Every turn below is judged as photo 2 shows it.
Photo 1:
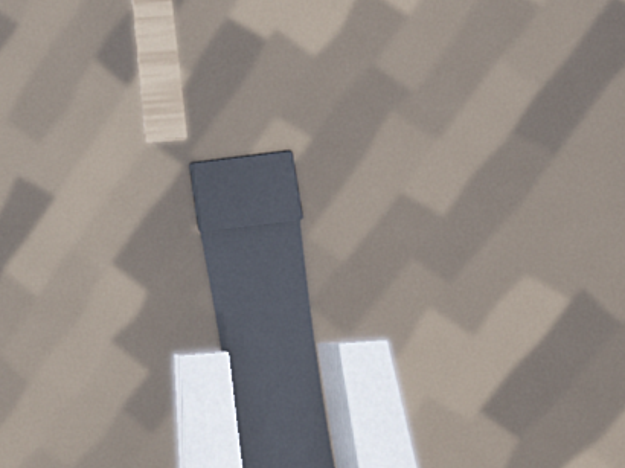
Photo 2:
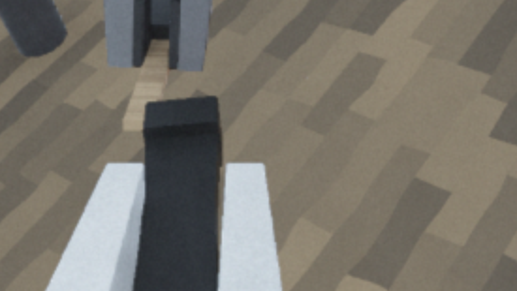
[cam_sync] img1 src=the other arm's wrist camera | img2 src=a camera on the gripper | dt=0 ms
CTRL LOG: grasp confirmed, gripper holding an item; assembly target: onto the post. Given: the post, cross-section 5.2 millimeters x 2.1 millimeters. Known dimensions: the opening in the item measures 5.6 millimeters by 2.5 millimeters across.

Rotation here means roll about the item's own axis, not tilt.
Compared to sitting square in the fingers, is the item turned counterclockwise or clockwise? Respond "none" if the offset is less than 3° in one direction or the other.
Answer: counterclockwise
